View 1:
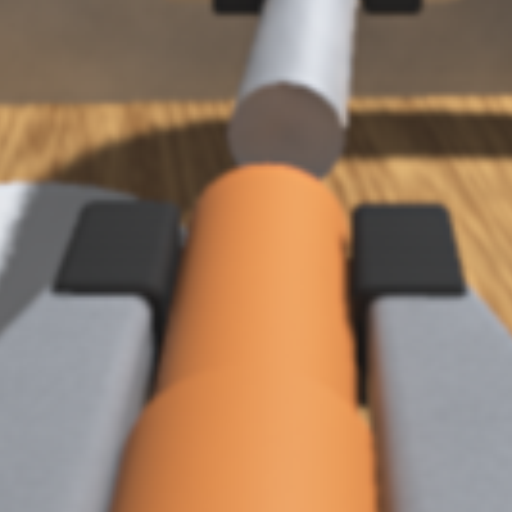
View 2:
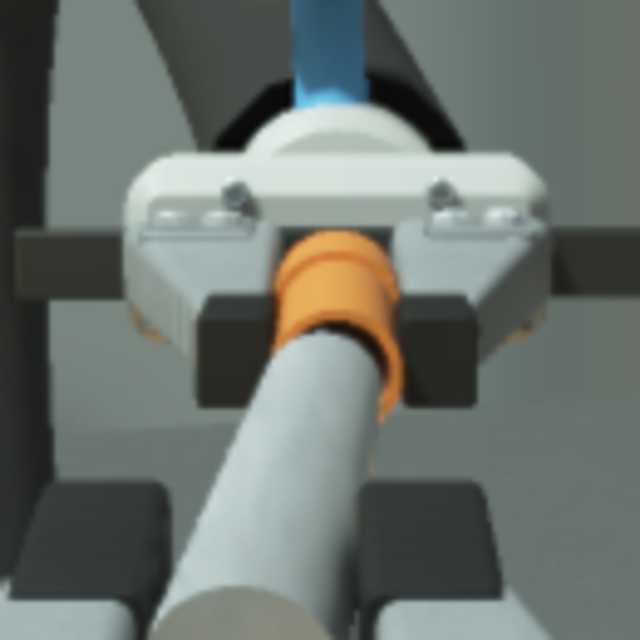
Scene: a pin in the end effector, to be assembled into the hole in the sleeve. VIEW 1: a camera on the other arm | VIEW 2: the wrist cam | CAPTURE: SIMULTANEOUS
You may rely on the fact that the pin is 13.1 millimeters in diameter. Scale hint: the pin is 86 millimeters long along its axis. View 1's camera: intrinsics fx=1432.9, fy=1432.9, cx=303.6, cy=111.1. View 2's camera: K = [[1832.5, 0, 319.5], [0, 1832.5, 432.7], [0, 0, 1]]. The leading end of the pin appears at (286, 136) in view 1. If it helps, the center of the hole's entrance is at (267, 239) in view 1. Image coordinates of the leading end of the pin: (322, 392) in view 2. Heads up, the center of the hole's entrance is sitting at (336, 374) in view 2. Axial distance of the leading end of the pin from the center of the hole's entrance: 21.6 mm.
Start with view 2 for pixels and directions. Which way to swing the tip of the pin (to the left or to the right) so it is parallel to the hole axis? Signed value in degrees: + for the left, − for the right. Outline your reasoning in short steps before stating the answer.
Tip at (322, 392)
50 mm back along its center line: (285, 523)
If it were straight, that would be at (316, 525)
The difference has a component of 30.5 px to the left
At about 12.27 px/mm, that's 30.5 / 12.27 = 2.5 mm
Its back end leans asin(2.5 / 50) = 3° that way, so its tip points to the right
Answer: 3
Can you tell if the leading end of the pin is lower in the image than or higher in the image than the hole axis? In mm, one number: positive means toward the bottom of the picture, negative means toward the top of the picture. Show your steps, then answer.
Tip at (322, 392), hole at (336, 374)
Gap along the axis ≈ 21.6 mm
Pushed straight in, it lands at (324, 353)
Its miss has a component of 20.7 px toward the top of the picture
Scale that way ≈ 8.2 px/mm
Offset = 20.7 / 8.2 = 2.5 mm
Answer: -2.5
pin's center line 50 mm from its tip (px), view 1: (309, 11)
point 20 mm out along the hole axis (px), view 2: (335, 412)
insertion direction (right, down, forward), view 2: [0.01, -0.24, 0.97]
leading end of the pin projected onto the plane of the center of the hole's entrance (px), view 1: (282, 215)
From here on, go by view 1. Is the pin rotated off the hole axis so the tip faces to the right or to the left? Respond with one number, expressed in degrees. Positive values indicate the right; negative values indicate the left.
-3
